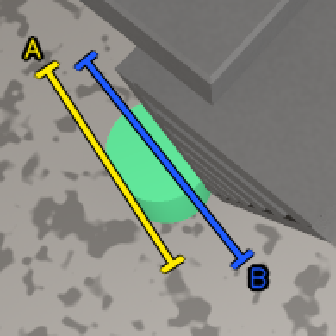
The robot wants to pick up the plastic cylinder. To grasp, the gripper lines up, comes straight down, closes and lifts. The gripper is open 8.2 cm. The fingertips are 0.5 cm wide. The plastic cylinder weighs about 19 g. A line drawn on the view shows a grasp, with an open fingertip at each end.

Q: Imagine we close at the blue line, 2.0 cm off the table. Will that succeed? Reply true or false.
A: true
